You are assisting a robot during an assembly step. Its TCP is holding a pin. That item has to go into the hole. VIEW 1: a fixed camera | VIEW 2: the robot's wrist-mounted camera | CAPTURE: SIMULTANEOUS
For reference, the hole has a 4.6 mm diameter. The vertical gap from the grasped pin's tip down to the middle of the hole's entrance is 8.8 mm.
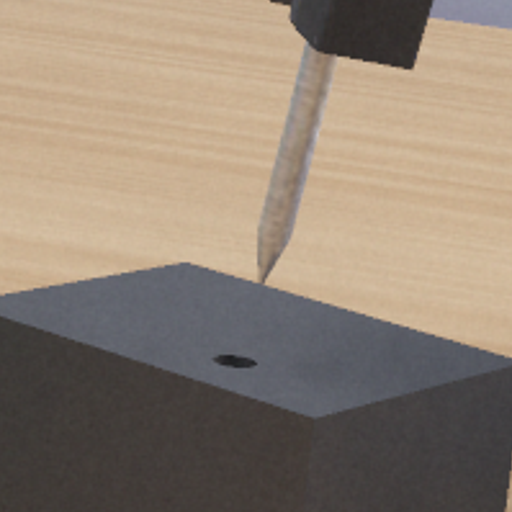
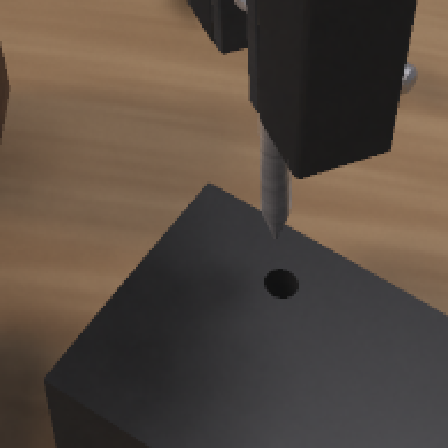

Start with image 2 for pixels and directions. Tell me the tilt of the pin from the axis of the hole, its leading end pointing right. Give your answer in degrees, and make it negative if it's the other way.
+8.5

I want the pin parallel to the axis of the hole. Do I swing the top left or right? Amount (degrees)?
8.5° right

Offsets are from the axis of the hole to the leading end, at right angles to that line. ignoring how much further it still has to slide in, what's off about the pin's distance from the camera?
it's too far

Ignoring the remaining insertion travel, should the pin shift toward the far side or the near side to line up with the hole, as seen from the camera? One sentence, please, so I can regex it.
It should shift toward the near side.
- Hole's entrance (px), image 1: (234, 361)
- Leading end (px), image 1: (261, 283)
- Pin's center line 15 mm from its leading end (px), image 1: (297, 144)
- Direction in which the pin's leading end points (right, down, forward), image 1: [-0.25, 0.93, 0.26]
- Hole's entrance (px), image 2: (281, 283)
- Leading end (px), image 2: (276, 237)
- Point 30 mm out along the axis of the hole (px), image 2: (322, 129)
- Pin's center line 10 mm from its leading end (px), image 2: (275, 183)
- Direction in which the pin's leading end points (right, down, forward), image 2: [0.00, 0.53, 0.85]
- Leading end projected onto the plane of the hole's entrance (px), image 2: (266, 276)
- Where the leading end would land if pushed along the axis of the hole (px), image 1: (251, 366)

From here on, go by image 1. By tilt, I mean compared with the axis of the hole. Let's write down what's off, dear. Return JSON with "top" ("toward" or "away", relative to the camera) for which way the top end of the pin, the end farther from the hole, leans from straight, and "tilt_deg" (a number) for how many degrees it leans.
{"top": "toward", "tilt_deg": 3.1}

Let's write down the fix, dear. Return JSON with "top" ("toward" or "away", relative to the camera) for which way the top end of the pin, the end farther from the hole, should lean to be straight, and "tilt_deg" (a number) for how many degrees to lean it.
{"top": "away", "tilt_deg": 3.1}
